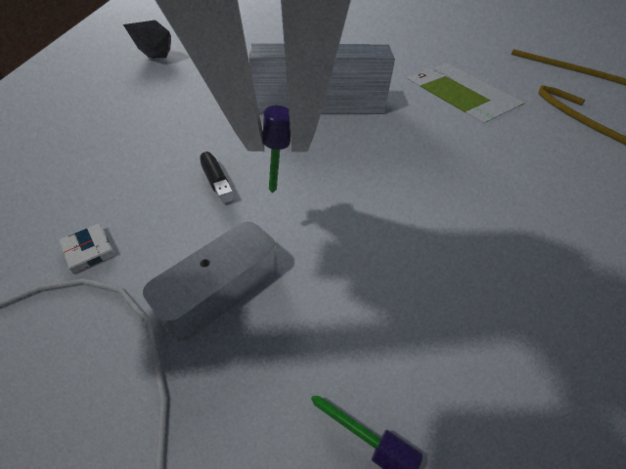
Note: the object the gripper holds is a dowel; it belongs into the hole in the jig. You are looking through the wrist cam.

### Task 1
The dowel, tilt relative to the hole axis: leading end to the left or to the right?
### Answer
left
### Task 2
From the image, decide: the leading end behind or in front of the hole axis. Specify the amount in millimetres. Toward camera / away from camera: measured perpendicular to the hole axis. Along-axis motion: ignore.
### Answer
behind, 26.4 mm
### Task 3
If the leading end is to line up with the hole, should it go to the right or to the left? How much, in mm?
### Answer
left, 37.4 mm
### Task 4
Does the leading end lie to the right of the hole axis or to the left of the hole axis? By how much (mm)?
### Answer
right, 37.4 mm
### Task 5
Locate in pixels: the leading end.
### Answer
(272,192)
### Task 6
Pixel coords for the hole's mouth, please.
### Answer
(205,262)
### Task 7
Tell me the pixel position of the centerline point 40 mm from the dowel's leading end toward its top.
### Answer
(277,121)
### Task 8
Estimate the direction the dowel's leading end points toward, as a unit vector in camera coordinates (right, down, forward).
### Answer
[-0.14, 0.65, 0.74]
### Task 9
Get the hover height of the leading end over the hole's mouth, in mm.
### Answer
12.0 mm
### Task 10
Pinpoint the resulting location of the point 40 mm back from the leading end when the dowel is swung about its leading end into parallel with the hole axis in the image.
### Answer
(266,121)
